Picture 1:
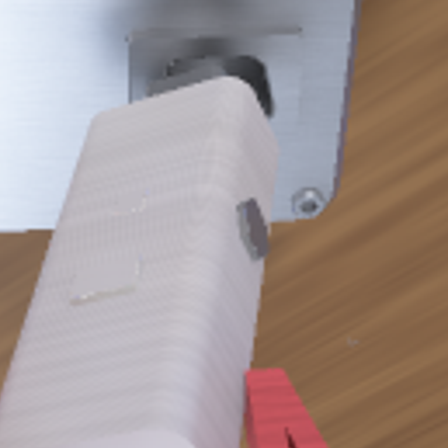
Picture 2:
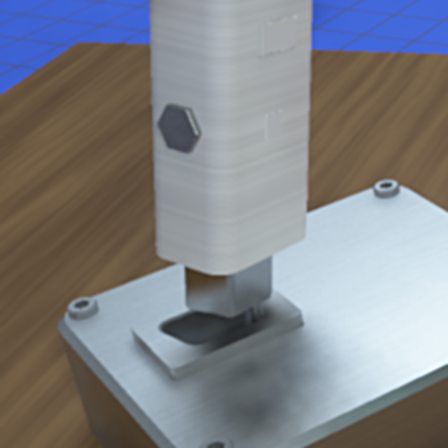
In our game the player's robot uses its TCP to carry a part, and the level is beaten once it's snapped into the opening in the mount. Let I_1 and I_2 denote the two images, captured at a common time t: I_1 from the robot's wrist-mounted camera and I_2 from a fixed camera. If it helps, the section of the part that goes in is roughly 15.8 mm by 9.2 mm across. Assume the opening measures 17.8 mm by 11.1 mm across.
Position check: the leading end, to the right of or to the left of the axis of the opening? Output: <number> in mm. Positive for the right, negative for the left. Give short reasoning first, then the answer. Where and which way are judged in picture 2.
Leading end at x=233, y=300, opening at x=215, y=318
Gap along the axis ≈ 2.9 mm
Pushed straight in, it lands at x=236, y=313
Its miss has a component of 20.9 px to the right
Scale that way ≈ 5.8 px/mm
Offset = 20.9 / 5.8 = 3.6 mm
=> +3.6
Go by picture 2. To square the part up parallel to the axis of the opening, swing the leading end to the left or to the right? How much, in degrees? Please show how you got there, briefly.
Leading end at x=233, y=300
50 mm back along its center line: x=233, y=16
If it were straight, that would be at x=171, y=27
The difference has a component of 63.5 px to the right
At about 6.5 px/mm, that's 63.5 / 6.5 = 9.8 mm
Its tail end leans asin(9.8 / 50) = 11° that way, so its leading end points to the left
=> right, 11°
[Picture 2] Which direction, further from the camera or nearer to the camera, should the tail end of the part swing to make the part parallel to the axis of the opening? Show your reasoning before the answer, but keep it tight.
If it were straight, the part would be seen about 60° from end-on
It's seen about 64° from end-on
Its tail end leans 64 - 60 = 4° further from the camera, so its leading end points nearer to the camera
=> nearer
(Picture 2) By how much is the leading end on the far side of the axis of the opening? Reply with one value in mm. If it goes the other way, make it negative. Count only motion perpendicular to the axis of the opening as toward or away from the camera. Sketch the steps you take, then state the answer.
Picture 2: leading end at x=233, y=300, opening at x=215, y=318
Picture 1: leading end at x=194, y=97, opening at x=215, y=91
Let g be the gap along the axis, d the offset away from picture 2's camera, and s the offset to the right in picture 2
s ≈ 3.6 mm
In picture 2 it looks 2.5 mm out along the axis: 0.86 g + 0.52 d = 2.5
In picture 1 it looks -3.2 mm across the axis (right is positive): -0.48 d - 0.88 s = -3.2
Solving: g = 2.9 mm, d = 0.1 mm
=> +0.1
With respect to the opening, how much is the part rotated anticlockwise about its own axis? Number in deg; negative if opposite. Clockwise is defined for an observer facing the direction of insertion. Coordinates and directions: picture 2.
+25
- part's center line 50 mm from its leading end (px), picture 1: x=137, y=341
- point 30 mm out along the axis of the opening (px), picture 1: x=236, y=222
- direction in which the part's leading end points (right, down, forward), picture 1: [0.11, -0.68, 0.73]
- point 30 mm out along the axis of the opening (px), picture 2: x=179, y=165
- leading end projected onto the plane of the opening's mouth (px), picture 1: x=192, y=85
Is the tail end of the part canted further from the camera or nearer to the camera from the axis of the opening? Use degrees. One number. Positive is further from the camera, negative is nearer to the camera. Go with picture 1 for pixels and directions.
-2
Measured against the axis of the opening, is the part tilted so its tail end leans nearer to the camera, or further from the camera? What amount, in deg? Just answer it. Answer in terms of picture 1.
nearer, 2°
